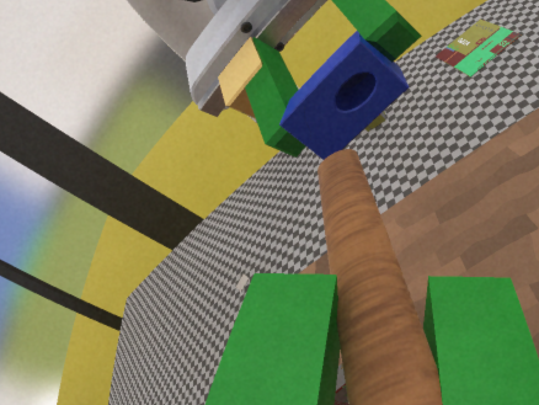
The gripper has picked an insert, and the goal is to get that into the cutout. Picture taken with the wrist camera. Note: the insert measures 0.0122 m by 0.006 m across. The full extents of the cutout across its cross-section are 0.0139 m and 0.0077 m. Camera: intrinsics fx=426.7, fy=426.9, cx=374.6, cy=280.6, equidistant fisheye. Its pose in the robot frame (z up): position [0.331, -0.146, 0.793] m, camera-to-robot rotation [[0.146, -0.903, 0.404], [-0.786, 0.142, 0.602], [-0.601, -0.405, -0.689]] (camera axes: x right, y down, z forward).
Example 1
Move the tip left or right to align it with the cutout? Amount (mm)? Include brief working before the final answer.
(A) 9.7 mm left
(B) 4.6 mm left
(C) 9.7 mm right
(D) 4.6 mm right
Tip at (337, 162), cutout at (355, 92)
Gap along the axis ≈ 10.3 mm
Pushed straight in, it lands at (338, 147)
Its miss has a component of 16.0 px left
Scale that way ≈ 3.5 px/mm
Offset = 16.0 / 3.5 = 4.6 mm
Answer: D

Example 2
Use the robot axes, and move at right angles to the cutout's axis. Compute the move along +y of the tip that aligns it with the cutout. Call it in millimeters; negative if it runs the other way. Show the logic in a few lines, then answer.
Move right ≈ 4.6 mm, along [0.17, -0.74, -0.65]
Move farther from the camera ≈ -17.4 mm, along [-0.41, 0.55, -0.73]
y: 4.6 × -0.74 + -17.4 × 0.55 = -13.0 mm
Answer: -13.0

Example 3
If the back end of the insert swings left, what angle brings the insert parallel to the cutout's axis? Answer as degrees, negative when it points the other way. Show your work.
Tip at (337, 162)
50 mm back along its center line: (361, 262)
If it were straight, that would be at (331, 286)
The difference has a component of 29.8 px right
At about 5.66 px/mm, that's 29.8 / 5.66 = 5.3 mm
Its back end leans asin(5.3 / 50) = 6° that way, so its tip points left
Answer: 6

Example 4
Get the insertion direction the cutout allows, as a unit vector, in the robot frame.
[0.89, 0.39, -0.21]

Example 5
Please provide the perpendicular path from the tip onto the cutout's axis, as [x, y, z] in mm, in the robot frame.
[8.0, -12.9, 9.7]

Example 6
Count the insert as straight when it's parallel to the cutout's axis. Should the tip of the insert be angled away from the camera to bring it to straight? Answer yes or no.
no

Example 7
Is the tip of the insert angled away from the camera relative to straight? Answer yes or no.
yes

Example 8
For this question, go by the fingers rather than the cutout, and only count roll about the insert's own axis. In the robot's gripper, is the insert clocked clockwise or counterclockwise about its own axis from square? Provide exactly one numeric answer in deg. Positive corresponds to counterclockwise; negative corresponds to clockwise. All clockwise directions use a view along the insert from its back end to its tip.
28

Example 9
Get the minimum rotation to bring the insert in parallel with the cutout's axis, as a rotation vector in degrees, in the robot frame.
[-2, -1, -8]

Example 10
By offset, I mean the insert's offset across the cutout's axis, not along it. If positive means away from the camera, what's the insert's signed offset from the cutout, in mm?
+17.4 mm

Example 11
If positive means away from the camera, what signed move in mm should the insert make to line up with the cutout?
-17.4 mm

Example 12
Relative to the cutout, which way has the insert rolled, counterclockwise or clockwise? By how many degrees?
18° clockwise

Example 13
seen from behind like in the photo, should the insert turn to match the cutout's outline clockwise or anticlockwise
anticlockwise
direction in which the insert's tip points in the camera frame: [-0.16, -0.58, 0.80]
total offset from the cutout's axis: 18.0 mm
